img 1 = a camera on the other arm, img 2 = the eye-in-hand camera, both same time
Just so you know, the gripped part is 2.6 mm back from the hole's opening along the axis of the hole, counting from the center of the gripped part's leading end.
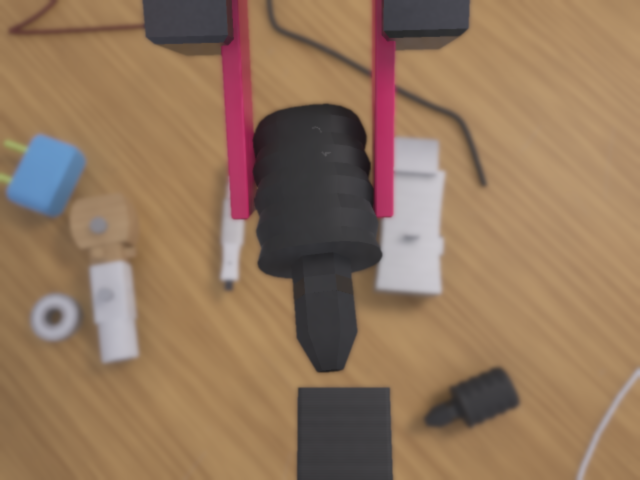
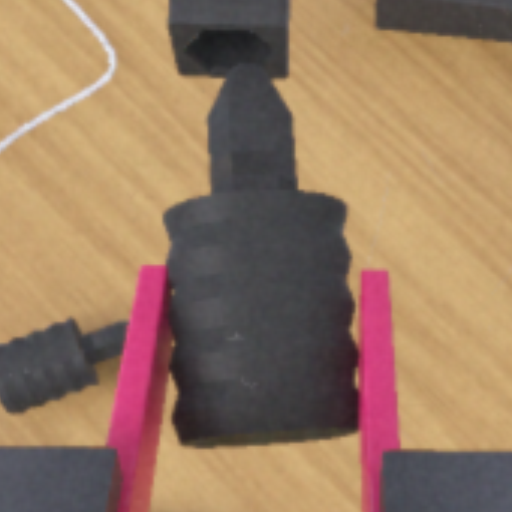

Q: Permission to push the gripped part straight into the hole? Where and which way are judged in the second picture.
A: No. Swing the gripped part's tail end 5° left and 4° toward the camera, pivoting on its tip. Turn it 3° counterclockwise, as seen from its tail end. Move the gripped part 2 mm left. Then guide it straight in.
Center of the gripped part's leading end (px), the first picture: (330, 371)
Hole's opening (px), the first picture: (343, 387)
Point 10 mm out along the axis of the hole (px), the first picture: (342, 327)
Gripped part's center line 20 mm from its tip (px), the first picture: (320, 259)
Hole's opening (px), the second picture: (230, 52)
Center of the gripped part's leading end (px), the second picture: (247, 70)
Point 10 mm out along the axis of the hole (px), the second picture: (227, 122)
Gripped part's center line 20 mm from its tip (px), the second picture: (256, 220)
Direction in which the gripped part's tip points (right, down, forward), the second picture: [-0.08, -0.97, 0.21]
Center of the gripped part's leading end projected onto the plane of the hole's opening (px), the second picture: (247, 52)
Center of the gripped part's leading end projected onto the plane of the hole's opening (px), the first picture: (330, 387)
